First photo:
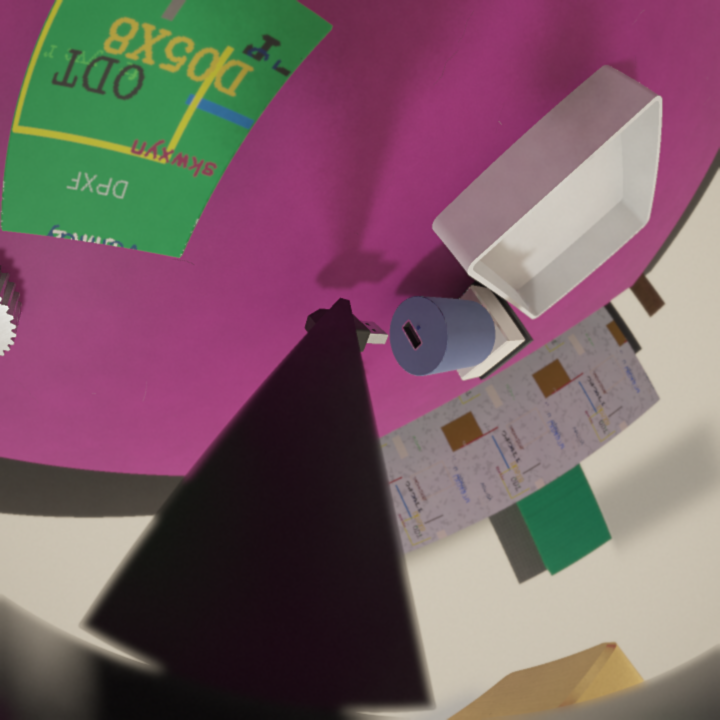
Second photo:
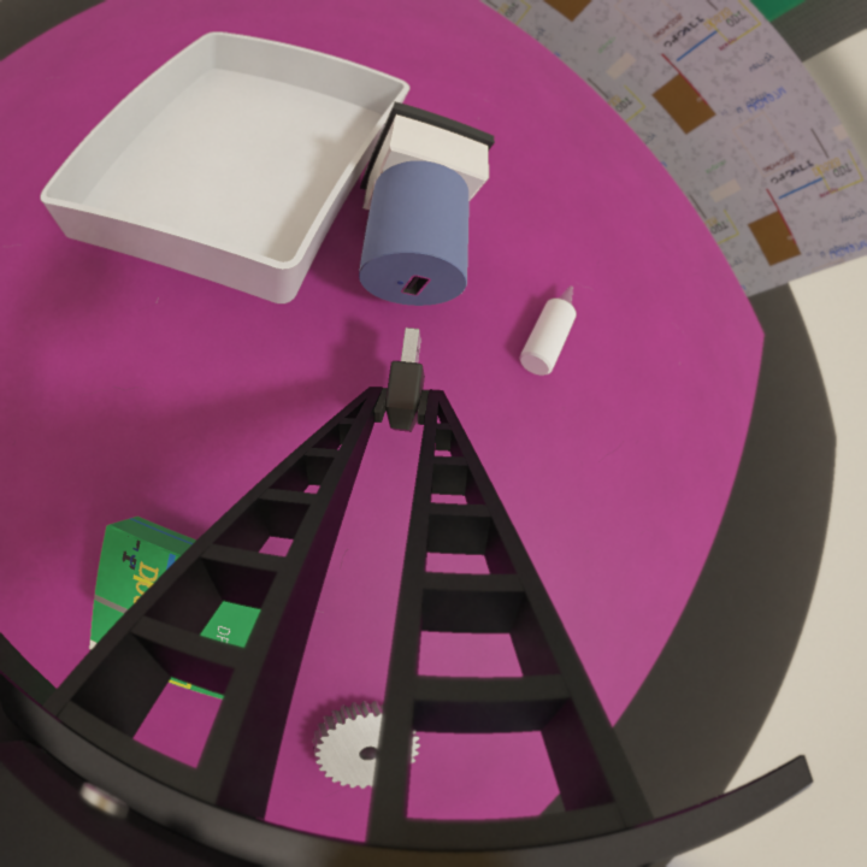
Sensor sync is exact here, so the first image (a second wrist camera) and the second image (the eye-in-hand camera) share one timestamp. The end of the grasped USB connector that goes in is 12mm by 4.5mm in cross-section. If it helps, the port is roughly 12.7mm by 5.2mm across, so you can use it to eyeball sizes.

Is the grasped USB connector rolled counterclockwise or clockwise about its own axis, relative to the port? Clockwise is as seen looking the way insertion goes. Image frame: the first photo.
Counterclockwise
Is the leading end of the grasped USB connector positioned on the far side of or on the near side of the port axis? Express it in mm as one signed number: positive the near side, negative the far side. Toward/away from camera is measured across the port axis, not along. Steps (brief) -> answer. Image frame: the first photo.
The first photo: tip at (379, 332), port at (412, 335)
The second photo: tip at (413, 333), port at (415, 285)
Let g be the gap along the axis, d the offset away from the first photo's camera, and s the offset downward in the first photo
s ≈ -1.8 mm
In the first photo it looks 14.0 mm out along the axis: 0.69 g + 0.73 d + 0.01 s = 14.0
In the second photo it looks 0.8 mm across the axis (right is positive): 0.6 d + 0.8 s = 0.8
Solving: g = 16.4 mm, d = 3.7 mm
Answer: -3.7
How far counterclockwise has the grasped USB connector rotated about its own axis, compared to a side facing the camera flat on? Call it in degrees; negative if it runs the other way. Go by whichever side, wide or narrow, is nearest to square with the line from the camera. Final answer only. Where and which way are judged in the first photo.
-27
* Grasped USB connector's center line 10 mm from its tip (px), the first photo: (360, 331)
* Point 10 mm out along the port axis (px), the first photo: (396, 335)
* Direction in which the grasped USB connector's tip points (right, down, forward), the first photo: [0.82, 0.00, 0.58]
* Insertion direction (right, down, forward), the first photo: [0.80, -0.09, 0.60]
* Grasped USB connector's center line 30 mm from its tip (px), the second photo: (402, 421)
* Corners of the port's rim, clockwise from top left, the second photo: (414, 275), (429, 279), (416, 295), (402, 291)
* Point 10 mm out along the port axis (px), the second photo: (413, 311)
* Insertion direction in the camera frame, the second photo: [0.06, -0.99, 0.13]
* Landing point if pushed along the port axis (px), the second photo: (417, 291)
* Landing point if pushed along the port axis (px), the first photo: (406, 331)
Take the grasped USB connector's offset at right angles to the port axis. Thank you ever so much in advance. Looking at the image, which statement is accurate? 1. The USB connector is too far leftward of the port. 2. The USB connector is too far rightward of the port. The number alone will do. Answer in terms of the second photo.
2
